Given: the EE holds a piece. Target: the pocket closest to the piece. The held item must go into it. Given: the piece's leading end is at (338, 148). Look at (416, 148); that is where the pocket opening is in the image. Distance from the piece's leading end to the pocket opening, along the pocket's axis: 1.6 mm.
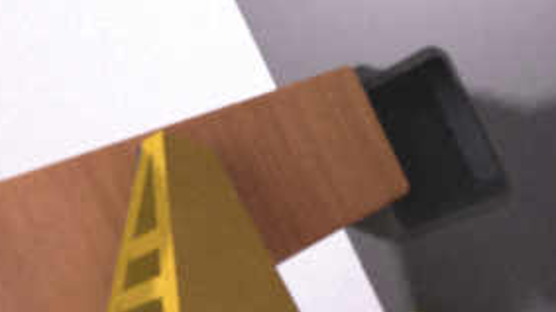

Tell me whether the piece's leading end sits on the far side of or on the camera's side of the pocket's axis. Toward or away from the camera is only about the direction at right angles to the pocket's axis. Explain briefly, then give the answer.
Tip at (338, 148), pocket at (416, 148)
Gap along the axis ≈ 1.6 mm
Pushed straight in, it lands at (344, 145)
Its miss has a component of 63.0 px away from the camera
Scale that way ≈ 6.63 px/mm
Offset = 63.0 / 6.63 = 9.5 mm
=> Far side
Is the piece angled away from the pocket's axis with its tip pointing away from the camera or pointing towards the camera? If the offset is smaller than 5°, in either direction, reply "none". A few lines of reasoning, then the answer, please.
Tip at (338, 148)
50 mm back along its center line: (73, 266)
If it were straight, that would be at (75, 269)
The difference has a component of 0.5 px away from the camera
At about 5.93 px/mm, that's 0.5 / 5.93 = 0.1 mm
Its rear end leans asin(0.1 / 50) = 0° that way
=> none
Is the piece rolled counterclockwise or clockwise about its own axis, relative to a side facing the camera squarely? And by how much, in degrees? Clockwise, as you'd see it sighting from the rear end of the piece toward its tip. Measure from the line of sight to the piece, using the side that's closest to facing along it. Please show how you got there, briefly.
Across its tip, its midline runs from (310, 89) to (366, 206)
Square to the camera, that would run from (312, 88) to (364, 207)
So it's rolled about 2° counterclockwise
=> 2° counterclockwise
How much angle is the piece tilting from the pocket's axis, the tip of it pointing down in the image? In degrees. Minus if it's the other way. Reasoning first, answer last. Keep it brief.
Tip at (338, 148)
50 mm back along its center line: (73, 266)
If it were straight, that would be at (75, 269)
The difference has a component of 3.9 px up in the image
At about 9.95 px/mm, that's 3.9 / 9.95 = 0.4 mm
Its rear end leans asin(0.4 / 50) = 0° that way
=> 0
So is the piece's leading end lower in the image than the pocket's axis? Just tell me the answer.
No
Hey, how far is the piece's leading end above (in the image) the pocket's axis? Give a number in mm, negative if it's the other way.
4.8
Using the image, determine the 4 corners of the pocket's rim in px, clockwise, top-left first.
(337, 107), (436, 53), (504, 195), (398, 234)
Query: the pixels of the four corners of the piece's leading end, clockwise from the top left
(274, 110), (350, 66), (408, 188), (327, 222)
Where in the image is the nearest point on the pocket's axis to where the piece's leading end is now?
(410, 151)
